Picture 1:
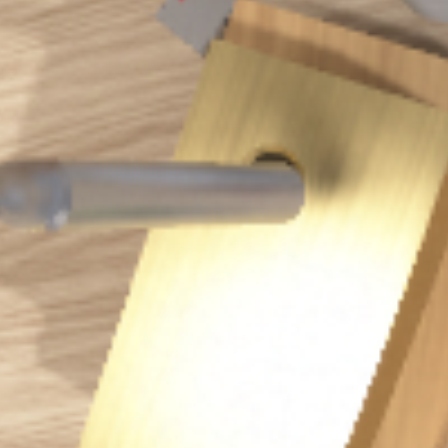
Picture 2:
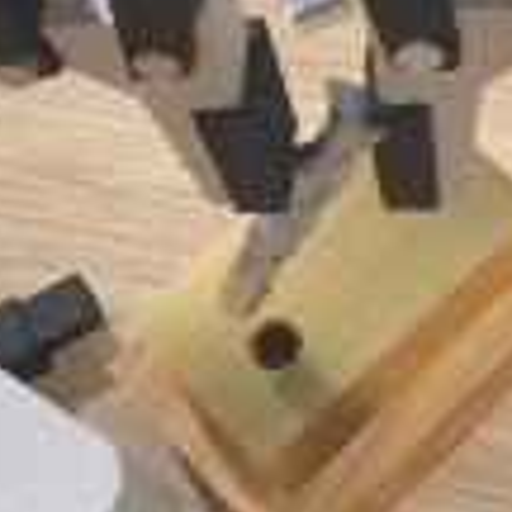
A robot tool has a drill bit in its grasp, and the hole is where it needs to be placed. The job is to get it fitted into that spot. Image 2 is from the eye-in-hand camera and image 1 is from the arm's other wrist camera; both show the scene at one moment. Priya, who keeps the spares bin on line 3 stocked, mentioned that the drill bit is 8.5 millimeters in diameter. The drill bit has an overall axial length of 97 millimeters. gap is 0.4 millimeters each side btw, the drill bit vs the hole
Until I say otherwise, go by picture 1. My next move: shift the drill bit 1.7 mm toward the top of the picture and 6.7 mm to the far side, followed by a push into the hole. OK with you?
Not yet. Tilt the drill bit's back end 4 deg toward the top of the picture and 22 deg to the near side, pivoting on its leading end. Then make that move, and slide it straight in.
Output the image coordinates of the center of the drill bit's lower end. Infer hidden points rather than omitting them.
[285, 194]
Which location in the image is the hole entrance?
[270, 180]
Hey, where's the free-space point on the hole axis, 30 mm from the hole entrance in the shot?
[198, 170]
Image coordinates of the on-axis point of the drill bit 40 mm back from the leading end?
[67, 194]
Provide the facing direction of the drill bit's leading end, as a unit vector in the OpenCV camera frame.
[0.74, -0.02, 0.68]
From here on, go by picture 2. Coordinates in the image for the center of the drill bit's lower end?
[238, 297]
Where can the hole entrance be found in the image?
[274, 343]
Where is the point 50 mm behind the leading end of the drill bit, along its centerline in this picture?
[282, 224]
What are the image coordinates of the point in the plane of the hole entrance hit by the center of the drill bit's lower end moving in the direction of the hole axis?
[252, 319]
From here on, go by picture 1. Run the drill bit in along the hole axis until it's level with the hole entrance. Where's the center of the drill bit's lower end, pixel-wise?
[309, 196]
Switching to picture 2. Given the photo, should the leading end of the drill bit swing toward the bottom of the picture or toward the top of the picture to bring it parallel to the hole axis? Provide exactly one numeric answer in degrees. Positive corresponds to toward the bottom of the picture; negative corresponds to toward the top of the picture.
8
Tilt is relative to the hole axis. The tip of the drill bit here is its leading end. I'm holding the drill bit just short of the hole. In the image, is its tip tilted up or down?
Up
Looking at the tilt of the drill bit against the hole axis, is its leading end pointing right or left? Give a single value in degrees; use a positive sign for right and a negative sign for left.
-21
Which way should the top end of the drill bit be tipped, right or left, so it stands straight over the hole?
It should be tipped left.
